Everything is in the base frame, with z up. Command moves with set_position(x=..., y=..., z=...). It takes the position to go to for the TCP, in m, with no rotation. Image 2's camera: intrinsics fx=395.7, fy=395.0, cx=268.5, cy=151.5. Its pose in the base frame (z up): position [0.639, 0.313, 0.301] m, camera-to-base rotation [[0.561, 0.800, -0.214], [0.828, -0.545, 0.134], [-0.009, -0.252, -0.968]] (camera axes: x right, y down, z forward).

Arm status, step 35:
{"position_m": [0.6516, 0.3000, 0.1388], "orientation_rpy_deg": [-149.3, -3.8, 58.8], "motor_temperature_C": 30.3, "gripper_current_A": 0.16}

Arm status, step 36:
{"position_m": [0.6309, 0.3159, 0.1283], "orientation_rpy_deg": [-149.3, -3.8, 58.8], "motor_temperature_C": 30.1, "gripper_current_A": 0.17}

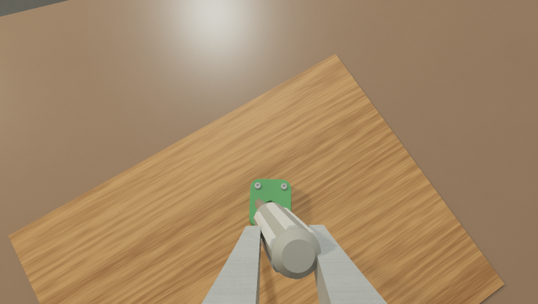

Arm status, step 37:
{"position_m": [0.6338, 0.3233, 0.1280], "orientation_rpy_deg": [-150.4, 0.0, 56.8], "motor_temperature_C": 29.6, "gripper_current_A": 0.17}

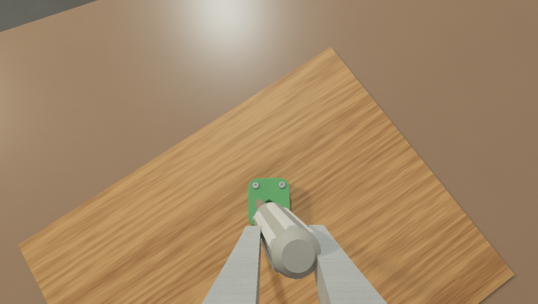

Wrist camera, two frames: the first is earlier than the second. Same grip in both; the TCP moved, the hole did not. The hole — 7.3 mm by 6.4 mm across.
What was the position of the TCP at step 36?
[0.6309, 0.3159, 0.1283]

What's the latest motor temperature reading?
29.6 C

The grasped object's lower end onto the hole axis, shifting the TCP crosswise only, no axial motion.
set_position(x=0.6357, y=0.3298, z=0.1280)
